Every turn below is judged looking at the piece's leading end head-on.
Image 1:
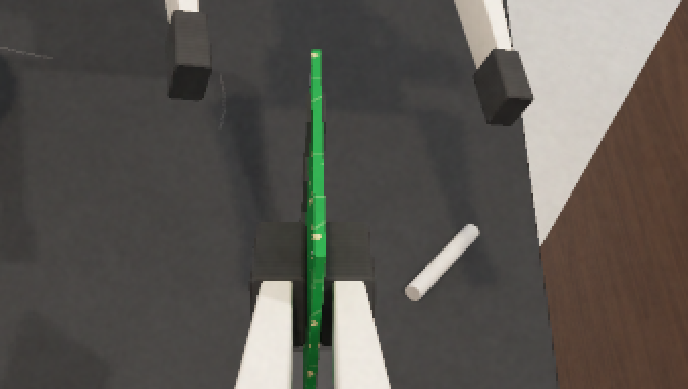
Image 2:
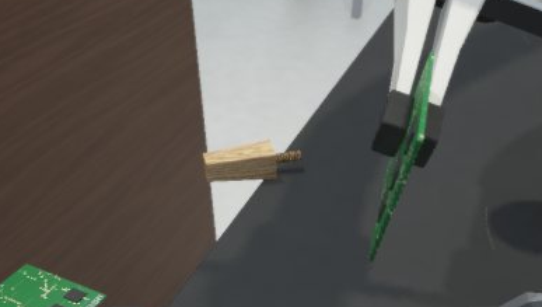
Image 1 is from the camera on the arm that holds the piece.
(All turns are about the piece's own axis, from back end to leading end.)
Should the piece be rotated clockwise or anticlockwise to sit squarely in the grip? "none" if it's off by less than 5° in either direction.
none
